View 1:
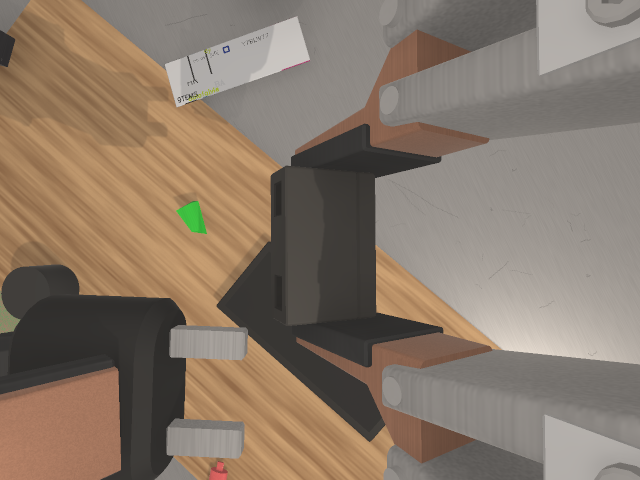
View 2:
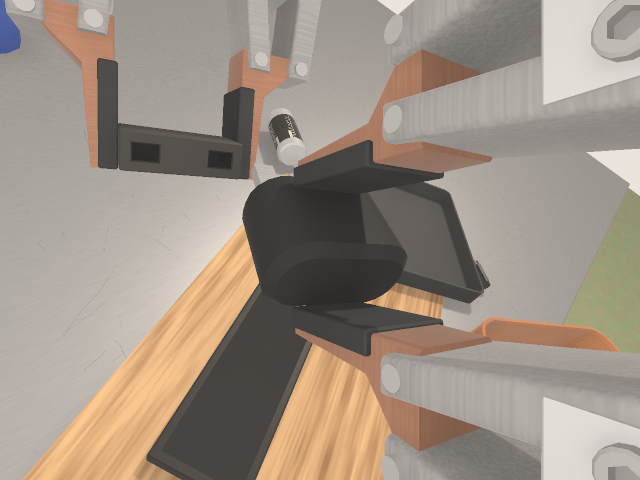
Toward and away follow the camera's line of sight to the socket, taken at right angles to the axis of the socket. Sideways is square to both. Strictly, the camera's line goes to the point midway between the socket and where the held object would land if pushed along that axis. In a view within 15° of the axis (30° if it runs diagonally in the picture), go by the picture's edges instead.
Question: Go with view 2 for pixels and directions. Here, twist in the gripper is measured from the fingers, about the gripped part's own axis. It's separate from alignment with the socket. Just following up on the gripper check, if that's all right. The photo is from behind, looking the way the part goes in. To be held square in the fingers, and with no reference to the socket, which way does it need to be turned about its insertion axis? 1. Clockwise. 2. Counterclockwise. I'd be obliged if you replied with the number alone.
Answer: 2

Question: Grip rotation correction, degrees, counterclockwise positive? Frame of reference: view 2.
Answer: +2°

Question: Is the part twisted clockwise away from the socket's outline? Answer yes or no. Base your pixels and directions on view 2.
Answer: Yes

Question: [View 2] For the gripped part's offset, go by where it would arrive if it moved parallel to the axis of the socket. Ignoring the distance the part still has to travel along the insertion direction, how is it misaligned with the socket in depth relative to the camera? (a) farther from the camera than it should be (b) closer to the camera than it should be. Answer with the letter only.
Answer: a

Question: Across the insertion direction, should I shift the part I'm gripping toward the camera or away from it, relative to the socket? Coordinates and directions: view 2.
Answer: I should shift it toward the camera.

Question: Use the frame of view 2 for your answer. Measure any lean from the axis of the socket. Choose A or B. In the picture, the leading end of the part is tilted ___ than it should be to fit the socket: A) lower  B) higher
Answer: B

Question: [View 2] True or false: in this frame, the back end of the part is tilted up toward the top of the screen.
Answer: False
